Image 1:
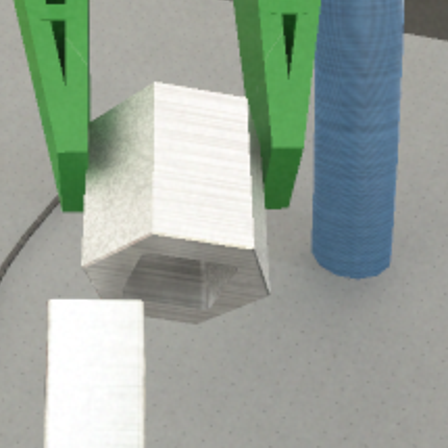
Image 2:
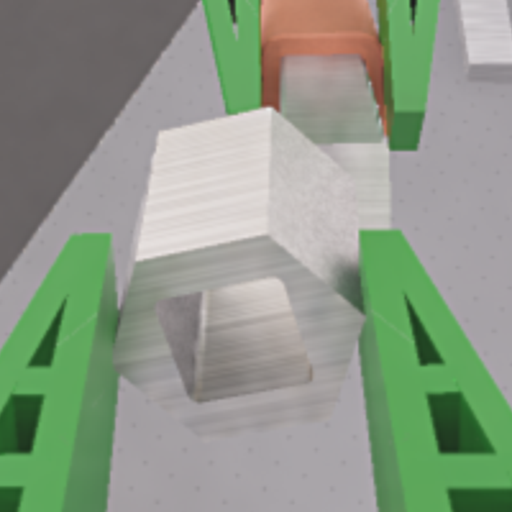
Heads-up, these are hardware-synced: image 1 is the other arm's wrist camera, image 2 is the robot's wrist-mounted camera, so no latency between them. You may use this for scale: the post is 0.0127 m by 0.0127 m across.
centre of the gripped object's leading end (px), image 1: [176, 282]
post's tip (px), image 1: [96, 311]
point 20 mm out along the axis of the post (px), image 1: [98, 172]
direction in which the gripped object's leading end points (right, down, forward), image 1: [-0.06, 0.85, -0.52]
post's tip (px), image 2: [335, 195]
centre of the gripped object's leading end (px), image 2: [243, 201]
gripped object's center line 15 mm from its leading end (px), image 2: [238, 283]
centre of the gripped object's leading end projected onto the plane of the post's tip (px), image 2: [244, 190]
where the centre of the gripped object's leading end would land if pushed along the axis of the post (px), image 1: [177, 311]
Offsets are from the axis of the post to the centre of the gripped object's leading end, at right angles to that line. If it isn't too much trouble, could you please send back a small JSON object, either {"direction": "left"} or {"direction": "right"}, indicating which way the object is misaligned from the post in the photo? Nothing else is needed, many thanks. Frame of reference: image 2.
{"direction": "left"}
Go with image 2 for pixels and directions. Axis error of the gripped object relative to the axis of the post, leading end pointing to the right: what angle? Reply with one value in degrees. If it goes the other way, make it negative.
1
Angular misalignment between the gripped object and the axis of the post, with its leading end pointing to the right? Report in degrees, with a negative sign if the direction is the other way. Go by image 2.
1
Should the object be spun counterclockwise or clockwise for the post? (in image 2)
Clockwise
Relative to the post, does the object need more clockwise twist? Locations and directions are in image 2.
Yes.
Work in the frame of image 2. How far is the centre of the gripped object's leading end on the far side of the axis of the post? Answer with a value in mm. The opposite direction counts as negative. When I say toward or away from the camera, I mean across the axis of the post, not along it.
-0.7
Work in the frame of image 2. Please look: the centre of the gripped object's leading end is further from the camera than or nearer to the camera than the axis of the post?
nearer
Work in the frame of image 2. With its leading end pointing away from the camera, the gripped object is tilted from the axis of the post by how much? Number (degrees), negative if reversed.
-14
